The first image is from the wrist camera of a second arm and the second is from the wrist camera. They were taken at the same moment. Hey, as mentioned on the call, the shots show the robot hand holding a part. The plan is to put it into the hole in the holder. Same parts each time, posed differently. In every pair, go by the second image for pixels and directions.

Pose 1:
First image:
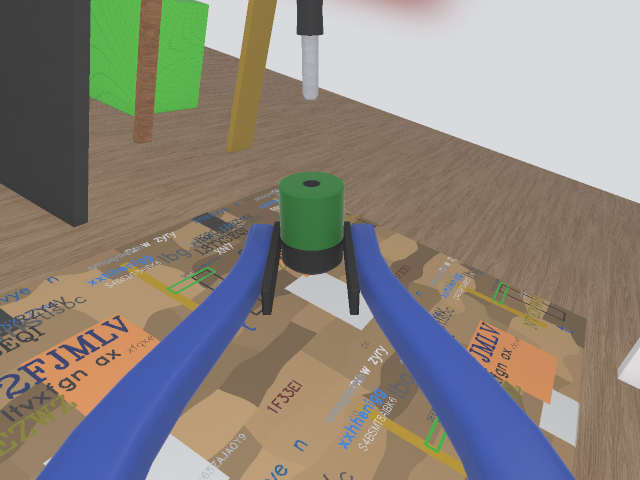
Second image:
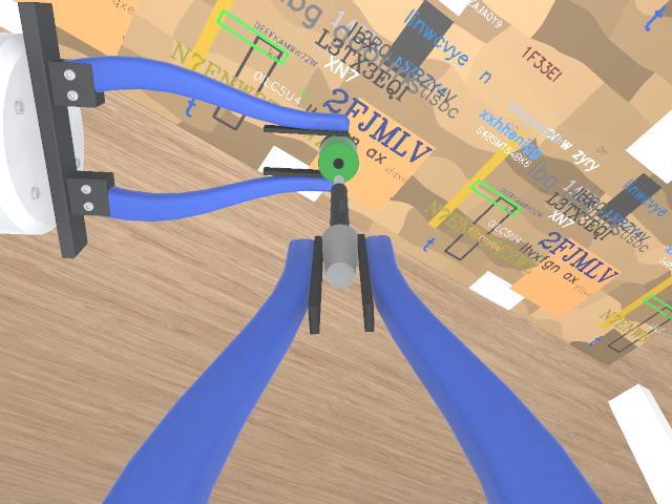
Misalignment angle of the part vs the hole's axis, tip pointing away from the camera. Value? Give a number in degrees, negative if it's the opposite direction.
0.0

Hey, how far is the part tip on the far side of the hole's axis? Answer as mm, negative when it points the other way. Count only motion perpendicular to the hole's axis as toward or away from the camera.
0.0

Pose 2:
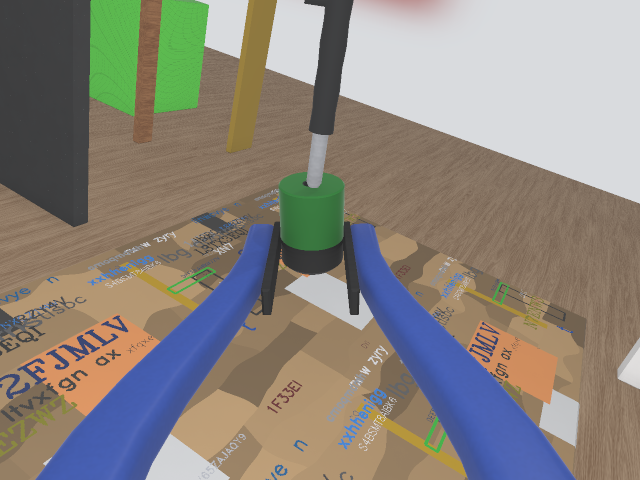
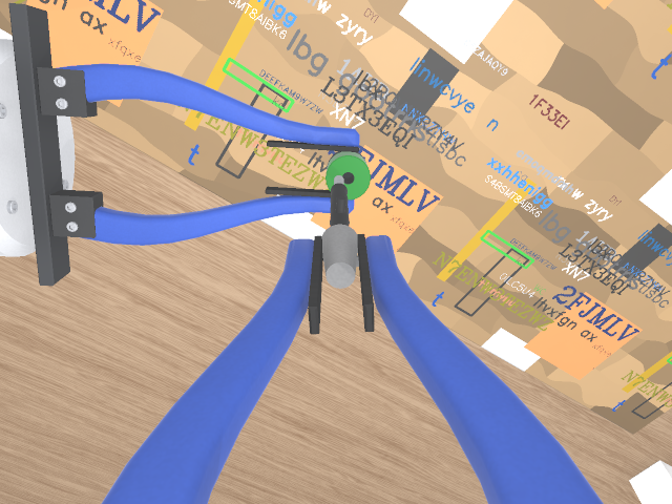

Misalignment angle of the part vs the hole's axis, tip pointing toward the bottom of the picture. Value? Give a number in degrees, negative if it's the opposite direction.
-7.9

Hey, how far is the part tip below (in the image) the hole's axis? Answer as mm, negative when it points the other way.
0.2

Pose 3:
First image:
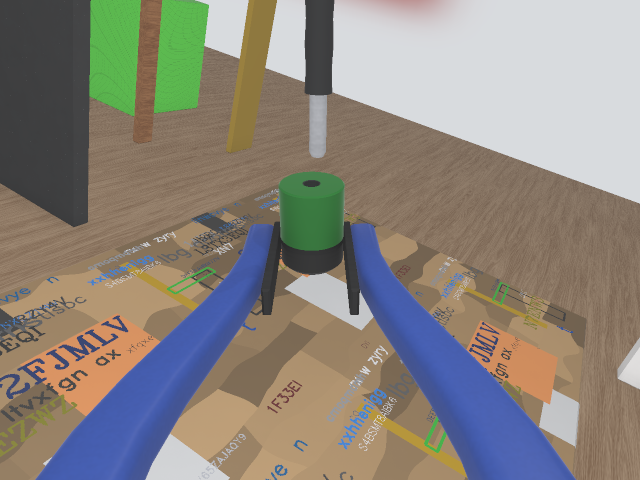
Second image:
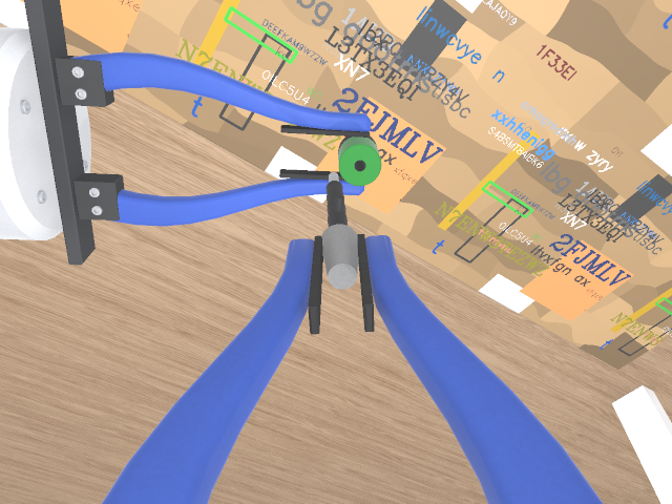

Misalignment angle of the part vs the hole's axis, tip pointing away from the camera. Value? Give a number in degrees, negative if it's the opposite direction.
-1.3

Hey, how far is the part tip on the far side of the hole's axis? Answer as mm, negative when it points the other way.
0.0

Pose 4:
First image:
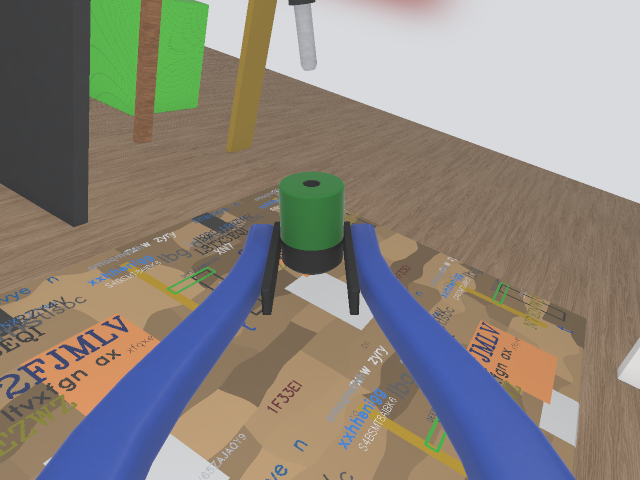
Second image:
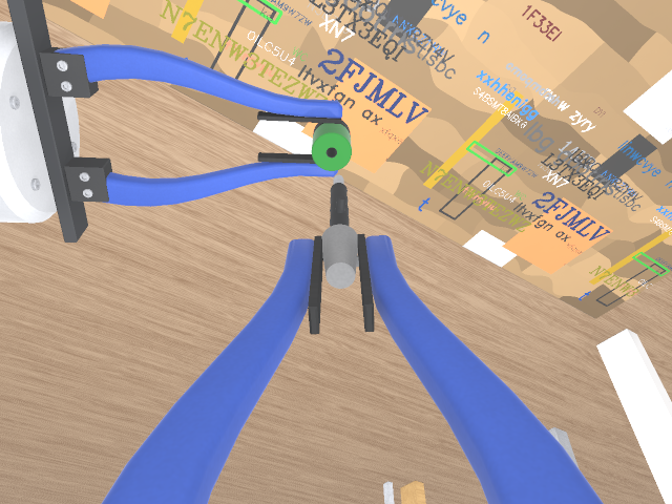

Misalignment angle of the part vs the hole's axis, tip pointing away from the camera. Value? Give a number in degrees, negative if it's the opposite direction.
6.1

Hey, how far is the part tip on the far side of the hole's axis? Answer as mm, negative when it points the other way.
0.0

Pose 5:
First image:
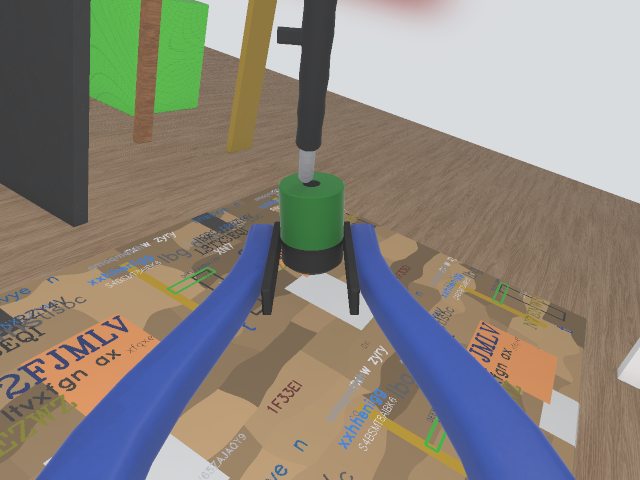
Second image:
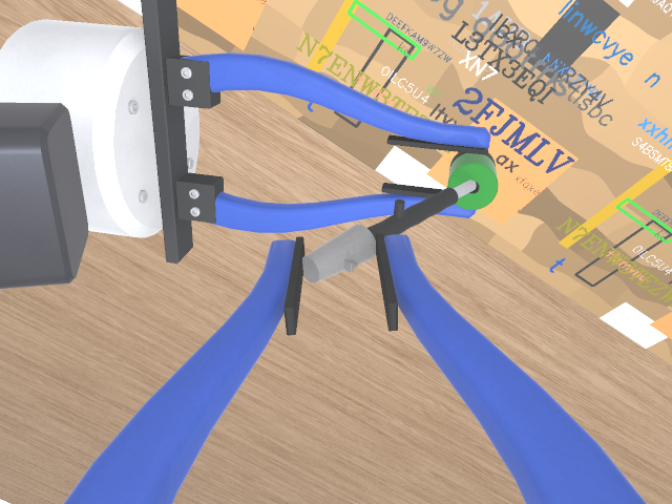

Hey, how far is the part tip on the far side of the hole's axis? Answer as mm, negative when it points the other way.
-1.6

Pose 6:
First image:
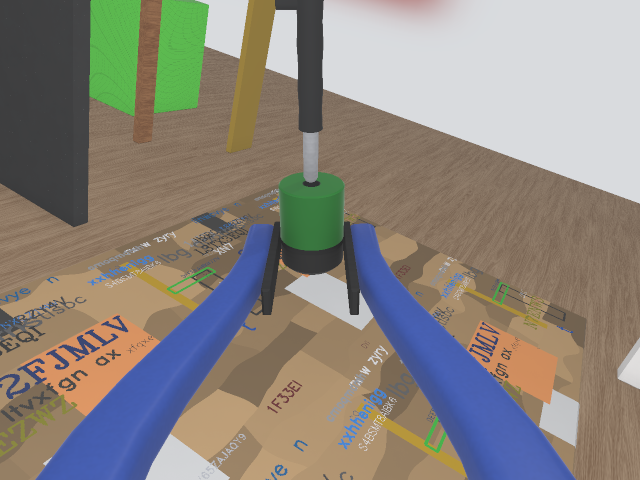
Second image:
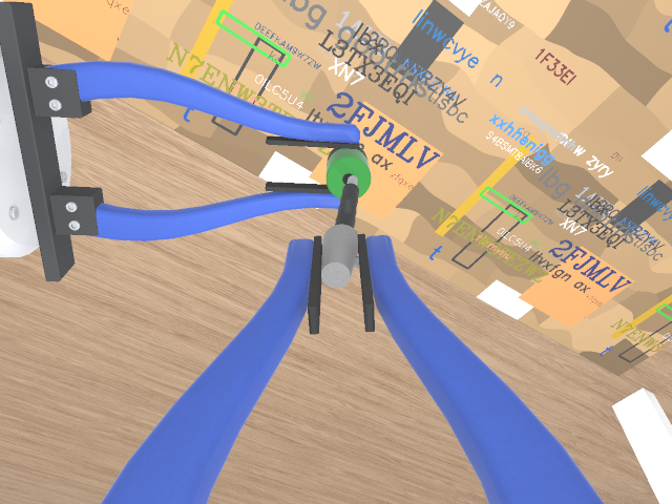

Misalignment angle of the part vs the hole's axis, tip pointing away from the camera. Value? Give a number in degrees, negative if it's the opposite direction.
0.5
